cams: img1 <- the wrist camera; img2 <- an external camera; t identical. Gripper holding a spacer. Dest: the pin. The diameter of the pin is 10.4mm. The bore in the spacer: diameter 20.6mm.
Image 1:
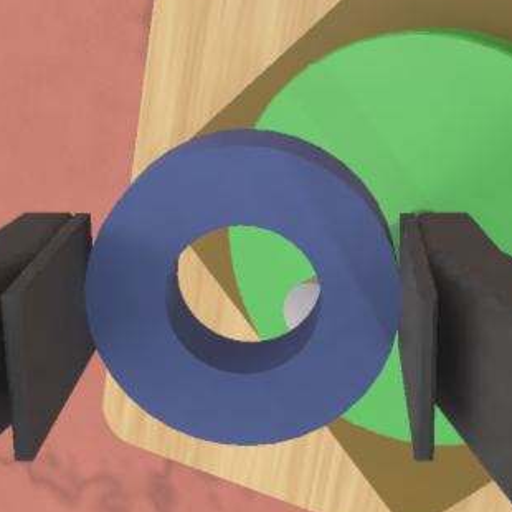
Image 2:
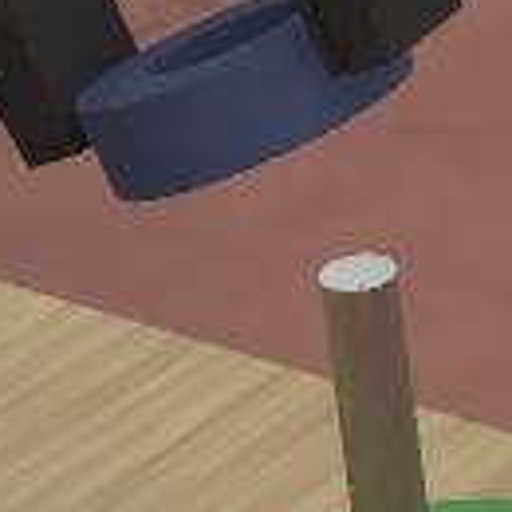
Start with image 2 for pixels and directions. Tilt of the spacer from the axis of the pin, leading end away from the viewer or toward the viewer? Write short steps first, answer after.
If it were straight, the spacer would be seen about 65° from end-on
It's seen about 79° from end-on
Its tail end leans 79 - 65 = 14° away from the viewer, so its leading end points toward the viewer
=> Toward
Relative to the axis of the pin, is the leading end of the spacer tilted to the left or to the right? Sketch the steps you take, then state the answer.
Leading end at x=265, y=128
10 mm back along its center line: x=232, y=57
If it were straight, that would be at x=255, y=56
The difference has a component of 22.8 px to the left
At about 7.92 px/mm, that's 22.8 / 7.92 = 2.9 mm
Its tail end leans asin(2.9 / 10) = 17° that way, so its leading end points to the right
=> Right
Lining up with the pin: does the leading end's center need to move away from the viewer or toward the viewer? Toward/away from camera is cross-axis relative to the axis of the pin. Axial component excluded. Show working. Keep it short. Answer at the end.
Image 2: leading end at x=265, y=128, pin at x=358, y=272
Image 1: leading end at x=250, y=273, pin at x=312, y=313
Let g be the gap along the axis, d the offset away from image 2's camera, and s the offset to the right in image 2
s ≈ -9.3 mm
In image 2 it looks 19.8 mm out along the axis: 0.89 g + 0.45 d = 19.8
In image 1 it looks -9.8 mm across the axis (down is positive): 0.99 d - 0.1 s = -9.8
Solving: g = 27.7 mm, d = -10.8 mm
=> Away
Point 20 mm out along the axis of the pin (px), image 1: x=262, y=349
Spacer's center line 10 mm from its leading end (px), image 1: x=244, y=294
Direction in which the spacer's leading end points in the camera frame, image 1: [0.00, -0.28, 0.96]
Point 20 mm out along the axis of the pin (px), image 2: x=339, y=136
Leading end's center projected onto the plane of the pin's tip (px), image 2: x=292, y=319
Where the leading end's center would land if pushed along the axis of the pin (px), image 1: x=322, y=232
